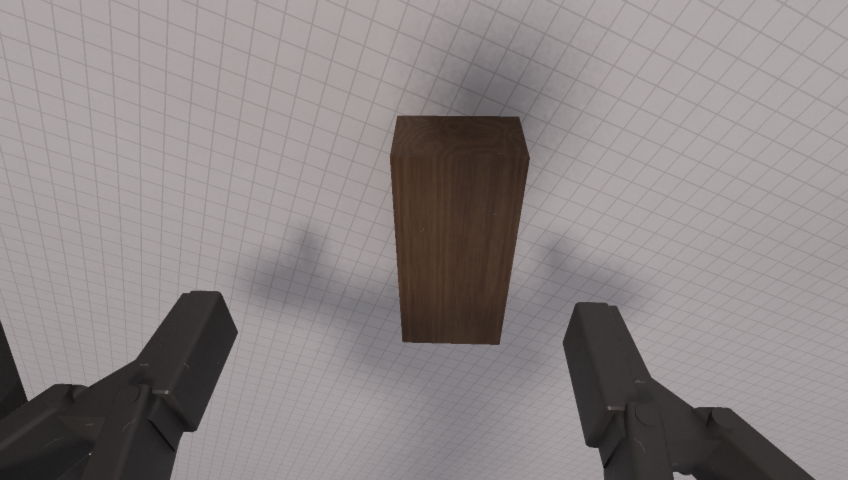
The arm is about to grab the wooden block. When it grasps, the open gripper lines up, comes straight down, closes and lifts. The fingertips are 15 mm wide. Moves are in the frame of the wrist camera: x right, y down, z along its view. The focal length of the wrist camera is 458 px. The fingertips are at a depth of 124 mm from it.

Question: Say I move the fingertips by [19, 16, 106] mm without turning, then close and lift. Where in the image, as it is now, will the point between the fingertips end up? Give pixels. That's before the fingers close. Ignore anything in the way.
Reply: [447, 313]

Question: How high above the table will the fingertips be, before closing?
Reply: 9 mm

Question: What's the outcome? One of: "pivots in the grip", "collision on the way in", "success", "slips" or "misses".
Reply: success

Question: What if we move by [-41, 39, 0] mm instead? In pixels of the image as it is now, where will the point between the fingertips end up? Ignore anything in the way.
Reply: [246, 463]

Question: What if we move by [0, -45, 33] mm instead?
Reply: [403, 170]

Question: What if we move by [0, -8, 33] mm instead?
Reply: [403, 276]

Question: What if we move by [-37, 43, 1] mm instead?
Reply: [260, 474]

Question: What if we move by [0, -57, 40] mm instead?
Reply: [404, 139]

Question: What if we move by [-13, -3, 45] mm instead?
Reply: [369, 287]
